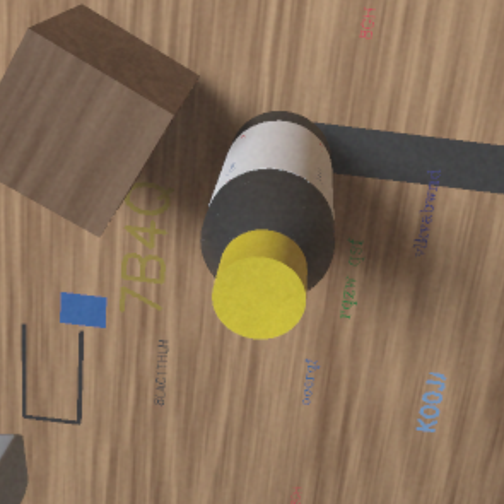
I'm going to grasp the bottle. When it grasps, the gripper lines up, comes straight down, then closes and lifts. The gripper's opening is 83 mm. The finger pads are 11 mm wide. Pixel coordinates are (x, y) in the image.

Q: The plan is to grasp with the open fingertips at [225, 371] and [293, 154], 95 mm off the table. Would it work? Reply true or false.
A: true
